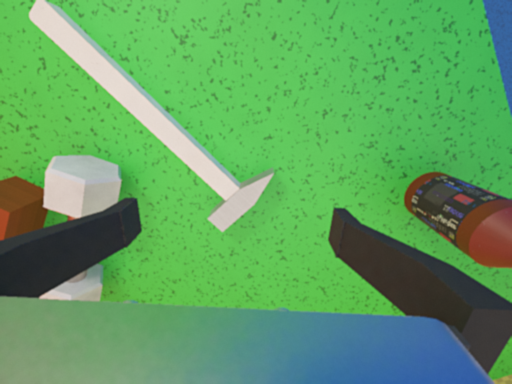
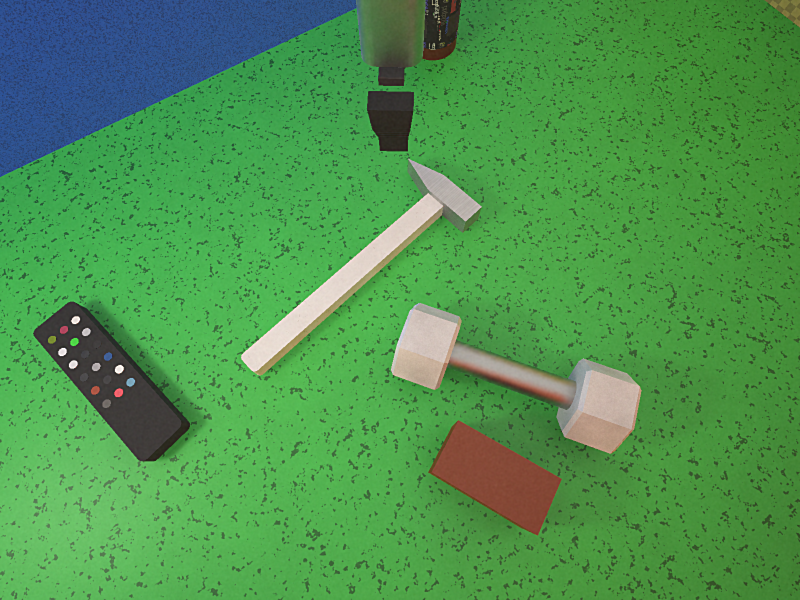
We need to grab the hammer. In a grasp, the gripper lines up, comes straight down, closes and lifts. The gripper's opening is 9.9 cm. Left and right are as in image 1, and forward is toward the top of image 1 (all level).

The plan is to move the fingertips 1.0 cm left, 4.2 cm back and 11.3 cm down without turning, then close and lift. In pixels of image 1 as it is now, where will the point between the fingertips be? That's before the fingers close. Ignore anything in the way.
(237, 204)

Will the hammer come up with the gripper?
No

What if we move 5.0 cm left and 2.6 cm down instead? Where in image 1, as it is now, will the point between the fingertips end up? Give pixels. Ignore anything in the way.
(159, 199)

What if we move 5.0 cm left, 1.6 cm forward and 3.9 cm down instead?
(163, 169)
